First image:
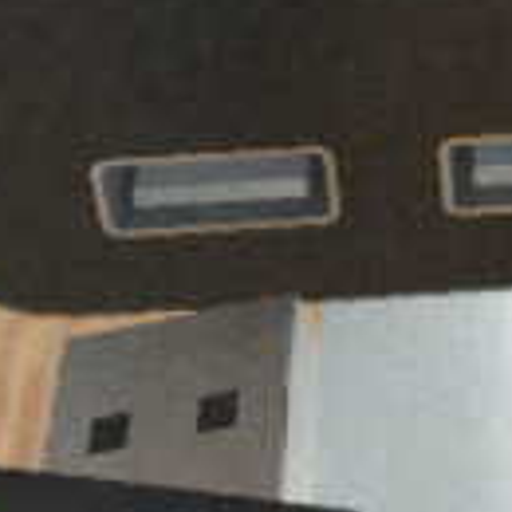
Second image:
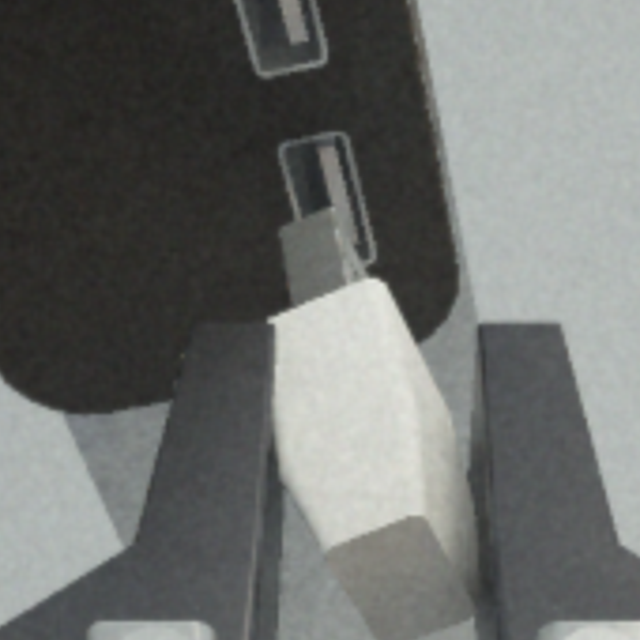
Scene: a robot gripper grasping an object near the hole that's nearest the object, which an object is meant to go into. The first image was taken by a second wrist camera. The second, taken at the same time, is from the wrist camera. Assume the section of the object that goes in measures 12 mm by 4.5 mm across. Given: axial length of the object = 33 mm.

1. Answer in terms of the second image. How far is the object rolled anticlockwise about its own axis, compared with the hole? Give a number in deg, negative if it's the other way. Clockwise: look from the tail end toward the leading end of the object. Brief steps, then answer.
Across its leading end, its midline runs from (308, 286) to (361, 263)
Matched to the hole, that would run from (306, 282) to (363, 267)
So it's rolled about 11° anticlockwise
Answer: 11
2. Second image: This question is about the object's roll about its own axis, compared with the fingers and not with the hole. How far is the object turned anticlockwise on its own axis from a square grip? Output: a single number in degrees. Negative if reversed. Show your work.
Across its leading end, its midline runs from (308, 286) to (361, 263)
Square in the fingers, that would run from (306, 277) to (364, 272)
So it's rolled about 22° anticlockwise
Answer: 22
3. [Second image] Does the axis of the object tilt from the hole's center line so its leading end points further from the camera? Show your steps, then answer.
If it were straight, the object would be seen about 37° from end-on
It's seen about 36° from end-on
Its tail end leans 37 - 36 = 1° nearer to the camera, so its leading end points further from the camera
Answer: yes
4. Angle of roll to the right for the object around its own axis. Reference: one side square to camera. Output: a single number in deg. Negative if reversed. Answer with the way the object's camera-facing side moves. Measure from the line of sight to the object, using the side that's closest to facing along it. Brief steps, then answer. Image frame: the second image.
Across its leading end, its midline runs from (308, 286) to (361, 263)
Square to the camera, that would run from (306, 281) to (363, 268)
So it's rolled about 13° to the left
Answer: -13
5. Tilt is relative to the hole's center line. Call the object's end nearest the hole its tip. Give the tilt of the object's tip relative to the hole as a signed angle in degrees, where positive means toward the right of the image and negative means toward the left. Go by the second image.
-4°
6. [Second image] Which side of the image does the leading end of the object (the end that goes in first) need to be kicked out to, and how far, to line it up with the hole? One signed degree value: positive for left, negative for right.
-4°
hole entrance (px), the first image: (216, 191)
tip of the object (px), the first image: (192, 339)
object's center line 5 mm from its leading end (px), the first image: (181, 436)
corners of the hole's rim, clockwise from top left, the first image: (98, 166), (324, 152), (332, 216), (111, 230)
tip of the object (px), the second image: (335, 275)
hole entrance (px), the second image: (328, 204)
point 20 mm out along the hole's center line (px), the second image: (343, 363)
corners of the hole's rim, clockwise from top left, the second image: (281, 147), (342, 134), (372, 259), (316, 270)
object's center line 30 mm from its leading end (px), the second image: (394, 547)
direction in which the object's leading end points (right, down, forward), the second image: [-0.14, -0.67, 0.73]
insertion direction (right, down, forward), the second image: [-0.07, -0.70, 0.71]
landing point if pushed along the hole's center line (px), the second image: (328, 204)
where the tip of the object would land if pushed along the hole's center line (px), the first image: (216, 192)
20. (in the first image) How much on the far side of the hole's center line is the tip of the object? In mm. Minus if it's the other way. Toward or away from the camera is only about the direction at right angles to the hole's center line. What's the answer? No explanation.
0.0
